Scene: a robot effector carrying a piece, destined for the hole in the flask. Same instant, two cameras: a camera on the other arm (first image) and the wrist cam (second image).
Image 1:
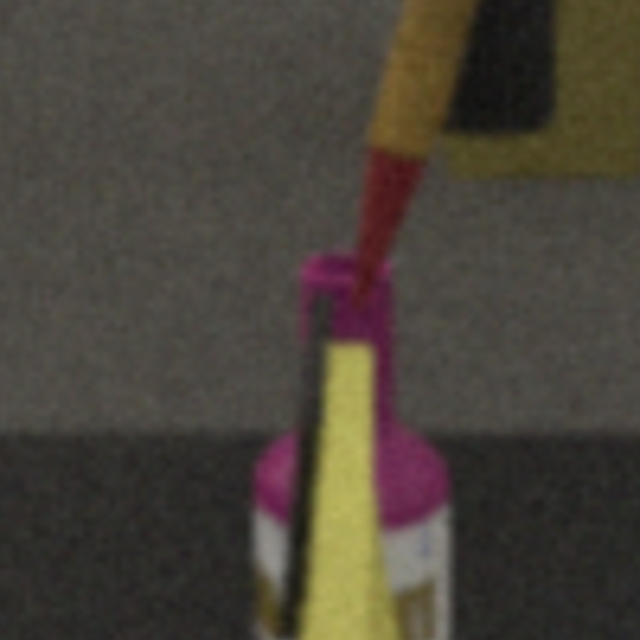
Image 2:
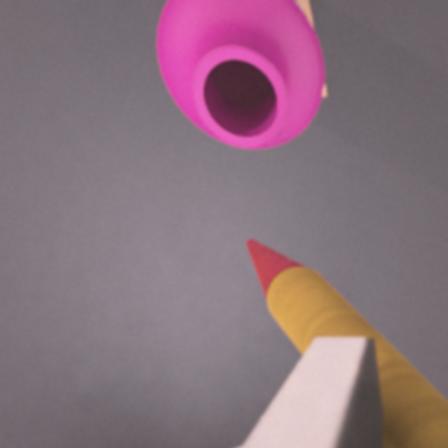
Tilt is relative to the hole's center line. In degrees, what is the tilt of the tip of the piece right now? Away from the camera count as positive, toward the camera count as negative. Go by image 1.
-3°

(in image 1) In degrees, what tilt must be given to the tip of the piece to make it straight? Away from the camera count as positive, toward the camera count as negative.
+3°

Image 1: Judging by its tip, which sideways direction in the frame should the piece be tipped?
Right

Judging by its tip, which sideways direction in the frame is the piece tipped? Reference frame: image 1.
Left

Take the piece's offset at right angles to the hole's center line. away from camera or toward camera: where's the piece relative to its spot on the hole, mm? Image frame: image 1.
toward camera, 22 mm

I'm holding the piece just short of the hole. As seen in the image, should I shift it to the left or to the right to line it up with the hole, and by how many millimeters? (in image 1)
To the left, 2 mm
